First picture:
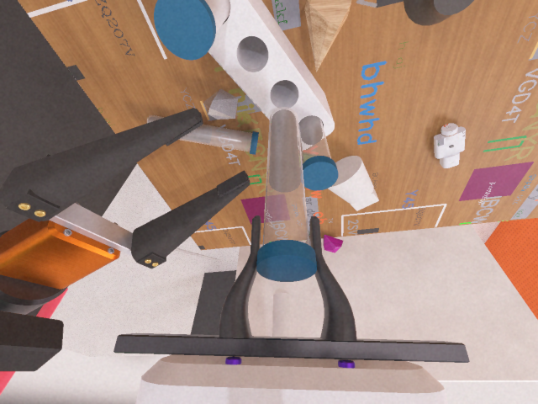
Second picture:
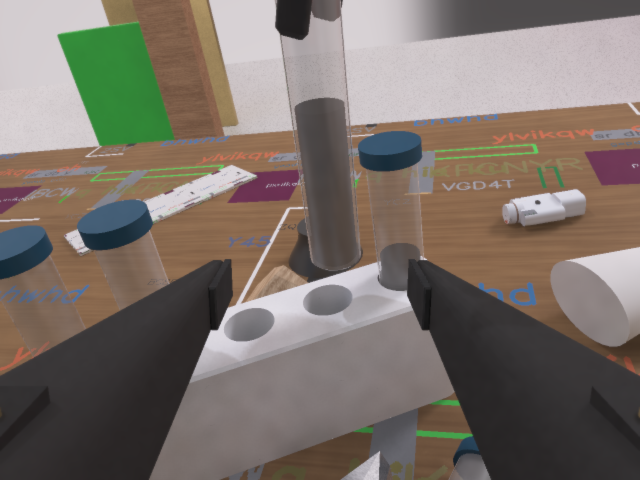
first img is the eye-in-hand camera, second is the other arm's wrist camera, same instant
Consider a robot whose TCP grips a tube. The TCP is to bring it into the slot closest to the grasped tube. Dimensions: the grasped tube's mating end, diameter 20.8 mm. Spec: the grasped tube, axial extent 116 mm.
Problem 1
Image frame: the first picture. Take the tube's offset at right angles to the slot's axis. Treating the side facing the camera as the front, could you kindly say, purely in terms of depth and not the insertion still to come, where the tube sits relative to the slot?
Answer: Behind it
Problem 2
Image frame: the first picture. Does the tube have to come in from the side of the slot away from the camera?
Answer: Yes
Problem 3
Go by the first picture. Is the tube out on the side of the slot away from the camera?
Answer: Yes
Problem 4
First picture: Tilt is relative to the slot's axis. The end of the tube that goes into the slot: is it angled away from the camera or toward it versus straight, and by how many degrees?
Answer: Toward the camera, 3°
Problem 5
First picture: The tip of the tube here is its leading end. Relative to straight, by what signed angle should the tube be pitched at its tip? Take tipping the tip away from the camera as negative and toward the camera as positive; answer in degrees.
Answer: -3°
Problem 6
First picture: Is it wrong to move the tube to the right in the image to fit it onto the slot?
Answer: No
